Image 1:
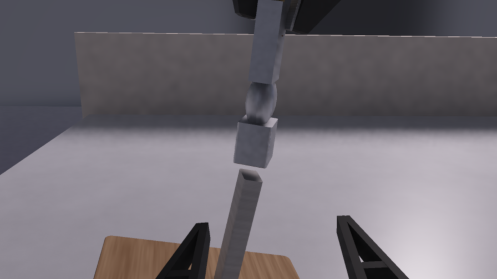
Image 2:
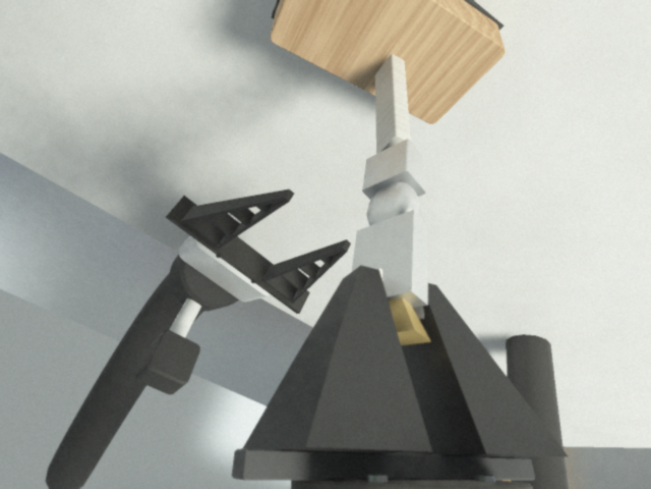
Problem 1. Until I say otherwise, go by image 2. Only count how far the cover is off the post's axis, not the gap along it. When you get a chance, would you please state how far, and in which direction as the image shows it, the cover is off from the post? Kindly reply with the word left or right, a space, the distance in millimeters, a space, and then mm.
right 1 mm
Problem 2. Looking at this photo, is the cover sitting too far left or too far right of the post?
It's sitting too far right.
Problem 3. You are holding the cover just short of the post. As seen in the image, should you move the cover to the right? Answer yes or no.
No
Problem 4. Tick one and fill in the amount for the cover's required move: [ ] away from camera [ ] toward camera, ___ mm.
Away from camera, 1 mm
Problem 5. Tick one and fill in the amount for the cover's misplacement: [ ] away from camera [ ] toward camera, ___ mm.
Toward camera, 1 mm
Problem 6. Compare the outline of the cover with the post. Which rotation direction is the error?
Clockwise
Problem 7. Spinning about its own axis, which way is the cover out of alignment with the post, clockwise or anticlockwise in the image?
It's out clockwise.
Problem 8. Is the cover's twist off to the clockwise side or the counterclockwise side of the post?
clockwise
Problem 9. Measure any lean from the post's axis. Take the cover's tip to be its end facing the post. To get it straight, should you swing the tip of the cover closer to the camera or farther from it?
closer
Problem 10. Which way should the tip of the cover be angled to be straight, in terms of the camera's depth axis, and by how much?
Toward the camera, 4°
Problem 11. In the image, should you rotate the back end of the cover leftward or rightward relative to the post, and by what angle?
Rightward, 5°
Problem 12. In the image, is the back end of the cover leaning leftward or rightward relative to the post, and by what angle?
Leftward, 5°
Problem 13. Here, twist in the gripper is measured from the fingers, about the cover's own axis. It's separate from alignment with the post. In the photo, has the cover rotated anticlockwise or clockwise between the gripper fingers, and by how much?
It has rotated 21° clockwise between the fingers.
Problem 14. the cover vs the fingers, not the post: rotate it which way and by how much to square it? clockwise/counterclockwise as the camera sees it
counterclockwise, 21°
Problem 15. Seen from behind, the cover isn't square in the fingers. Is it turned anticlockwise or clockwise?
clockwise
